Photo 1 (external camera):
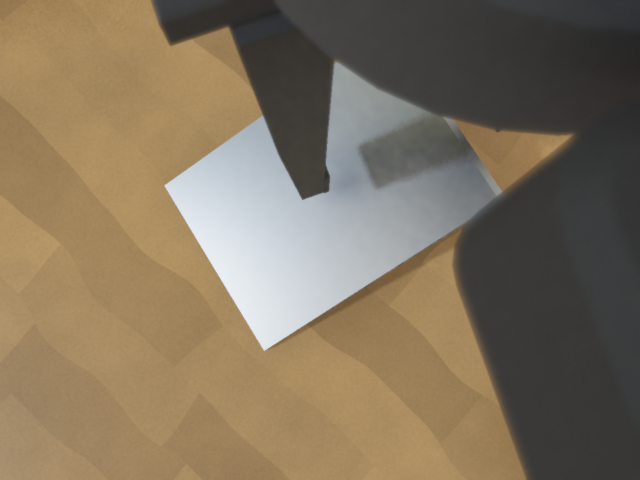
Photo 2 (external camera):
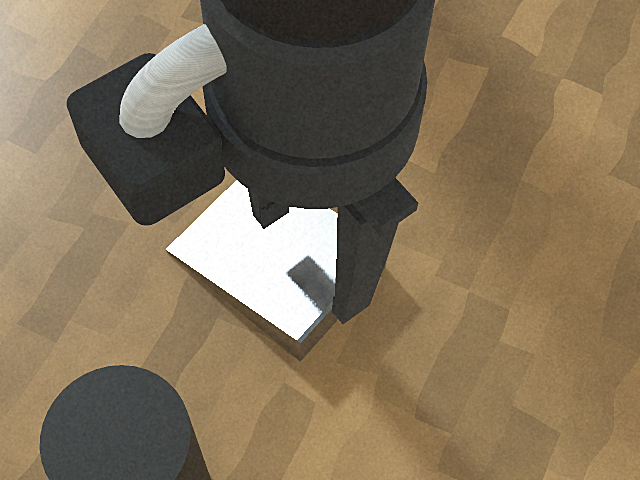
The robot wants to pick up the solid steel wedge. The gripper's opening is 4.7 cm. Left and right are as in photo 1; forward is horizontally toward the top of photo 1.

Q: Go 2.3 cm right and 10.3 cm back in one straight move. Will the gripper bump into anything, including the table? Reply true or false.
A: true
